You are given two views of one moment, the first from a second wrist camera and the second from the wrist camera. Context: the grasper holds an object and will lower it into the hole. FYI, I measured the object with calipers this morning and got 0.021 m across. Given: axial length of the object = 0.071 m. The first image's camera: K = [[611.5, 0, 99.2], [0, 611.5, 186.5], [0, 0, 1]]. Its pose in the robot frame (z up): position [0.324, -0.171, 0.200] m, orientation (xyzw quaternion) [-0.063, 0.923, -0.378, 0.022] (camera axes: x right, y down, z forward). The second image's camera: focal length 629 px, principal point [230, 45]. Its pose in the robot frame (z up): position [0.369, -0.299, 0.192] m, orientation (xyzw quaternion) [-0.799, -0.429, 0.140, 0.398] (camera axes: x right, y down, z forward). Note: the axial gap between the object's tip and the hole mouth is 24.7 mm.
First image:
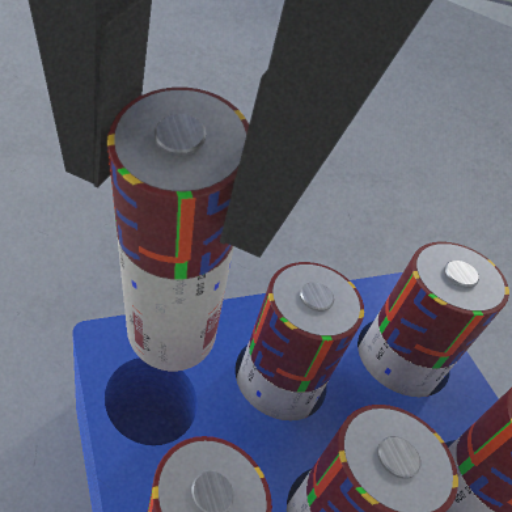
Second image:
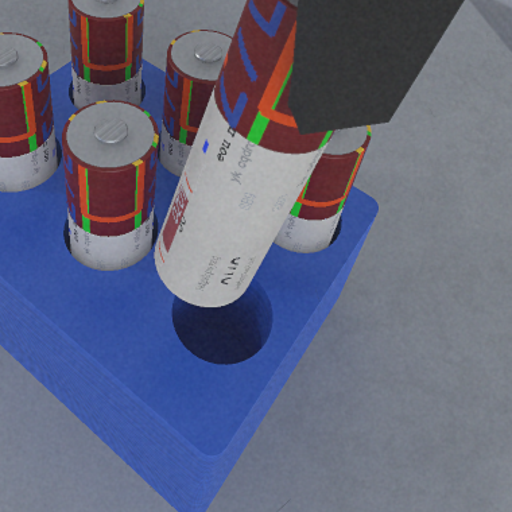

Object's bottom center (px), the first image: [171, 328]
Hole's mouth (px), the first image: [150, 398]
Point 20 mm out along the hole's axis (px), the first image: [156, 360]
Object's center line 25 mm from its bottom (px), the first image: [173, 279]
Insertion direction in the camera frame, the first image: [-0.01, 0.70, 0.71]
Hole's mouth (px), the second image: [222, 312]
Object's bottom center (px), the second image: [203, 260]
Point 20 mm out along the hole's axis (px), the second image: [232, 267]
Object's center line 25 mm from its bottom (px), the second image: [238, 184]
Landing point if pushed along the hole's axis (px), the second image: [193, 317]
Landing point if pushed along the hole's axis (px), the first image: [162, 377]
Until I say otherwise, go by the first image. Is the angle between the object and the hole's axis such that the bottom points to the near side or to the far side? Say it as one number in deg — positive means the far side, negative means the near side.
+9.7
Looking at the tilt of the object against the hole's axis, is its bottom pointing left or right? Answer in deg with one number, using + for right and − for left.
+2.8
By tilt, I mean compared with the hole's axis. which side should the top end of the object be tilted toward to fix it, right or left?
right
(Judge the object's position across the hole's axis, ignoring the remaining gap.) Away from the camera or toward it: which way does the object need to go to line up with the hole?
toward
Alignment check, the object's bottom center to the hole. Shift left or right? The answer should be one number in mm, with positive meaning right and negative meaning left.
-2.3
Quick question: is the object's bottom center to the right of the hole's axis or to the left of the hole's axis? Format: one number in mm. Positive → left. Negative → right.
-2.3
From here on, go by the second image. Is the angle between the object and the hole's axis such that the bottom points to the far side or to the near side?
Near side
